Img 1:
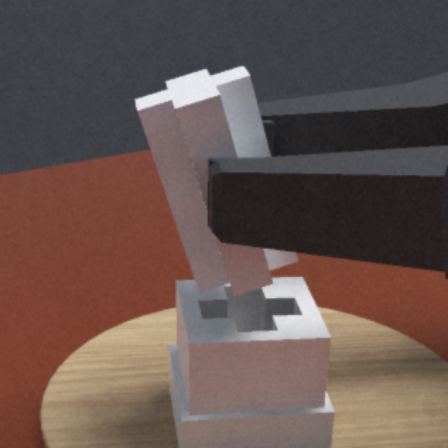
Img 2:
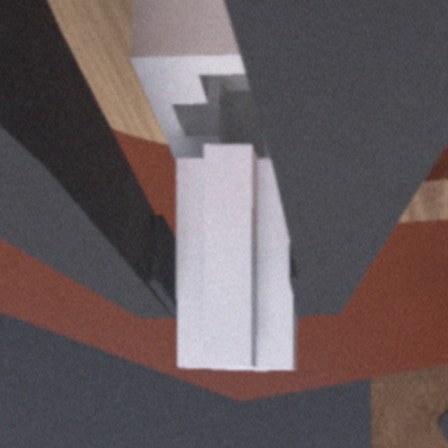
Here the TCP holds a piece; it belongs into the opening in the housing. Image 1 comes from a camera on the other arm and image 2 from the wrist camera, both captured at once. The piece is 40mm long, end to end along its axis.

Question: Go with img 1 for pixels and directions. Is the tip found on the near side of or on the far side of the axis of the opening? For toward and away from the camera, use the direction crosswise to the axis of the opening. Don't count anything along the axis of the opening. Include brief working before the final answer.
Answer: Img 1: tip at x=245, y=269, opening at x=249, y=307
Img 2: tip at x=239, y=167, opening at x=235, y=119
Let g be the gap along the axis, d the offset away from img 1's camera, and s the offset to the right in img 1
s ≈ -1.2 mm
In img 1 it looks 8.4 mm out along the axis: 0.89 g + 0.45 d = 8.4
In img 2 it looks 1.2 mm across the axis (right is positive): -1.0 d - 0.05 s = 1.2
Solving: g = 10.0 mm, d = -1.1 mm
Answer: near side
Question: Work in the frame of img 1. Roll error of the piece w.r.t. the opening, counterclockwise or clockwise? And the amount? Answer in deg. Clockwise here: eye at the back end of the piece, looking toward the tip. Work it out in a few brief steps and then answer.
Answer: Across its tip, its midline runs from x=197, y=284 to x=294, y=254
Matched to the opening, that would run from x=197, y=284 to x=294, y=254
So it's rolled about 0°
Answer: 0 degrees
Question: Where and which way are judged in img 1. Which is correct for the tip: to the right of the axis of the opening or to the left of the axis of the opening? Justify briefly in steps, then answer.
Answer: Tip at x=245, y=269, opening at x=249, y=307
Gap along the axis ≈ 10.0 mm
Pushed straight in, it lands at x=244, y=309
Its miss has a component of 5.1 px left
Scale that way ≈ 4.33 px/mm
Offset = 5.1 / 4.33 = 1.2 mm
Answer: left
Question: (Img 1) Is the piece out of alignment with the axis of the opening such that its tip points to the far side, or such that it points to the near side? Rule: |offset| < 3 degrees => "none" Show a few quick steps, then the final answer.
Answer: If it were straight, the piece would be seen about 66° from end-on
It's seen about 66° from end-on
Its back end leans 66 - 66 = 0°
Answer: none
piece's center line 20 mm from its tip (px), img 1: x=220, y=184
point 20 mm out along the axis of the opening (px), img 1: x=252, y=225
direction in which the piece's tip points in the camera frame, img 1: [0.24, 0.78, 0.59]
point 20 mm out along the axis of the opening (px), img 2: x=232, y=207
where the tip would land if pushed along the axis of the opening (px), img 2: x=241, y=124
